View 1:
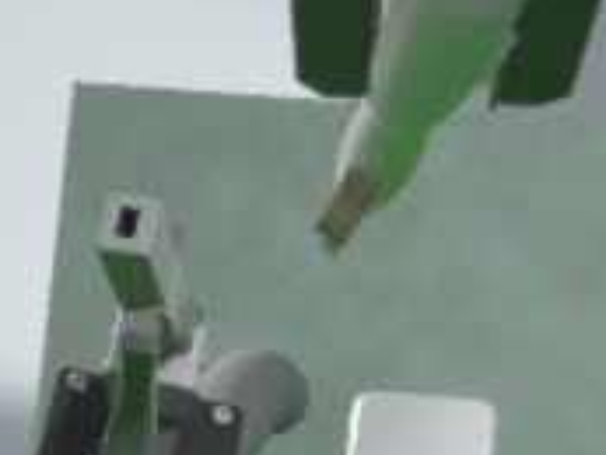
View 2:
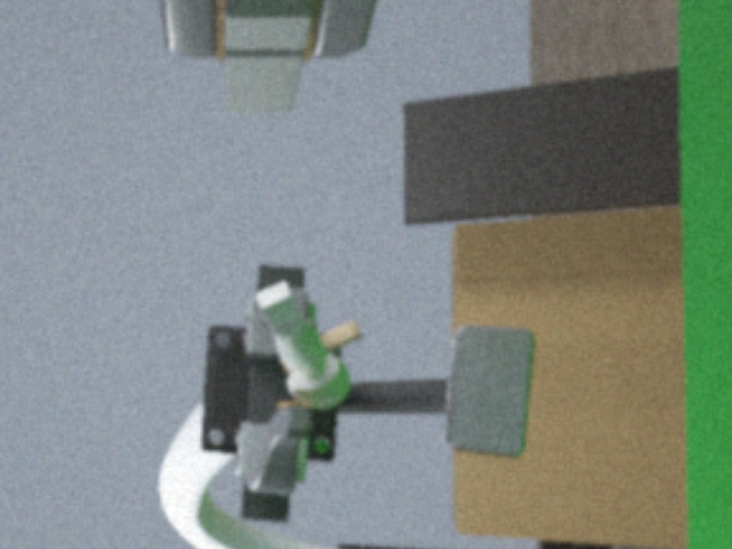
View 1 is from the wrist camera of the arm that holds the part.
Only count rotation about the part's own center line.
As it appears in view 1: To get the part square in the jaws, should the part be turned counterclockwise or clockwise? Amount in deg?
counterclockwise, 28.1 degrees

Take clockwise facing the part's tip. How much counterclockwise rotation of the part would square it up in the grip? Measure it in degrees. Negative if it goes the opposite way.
-28.1
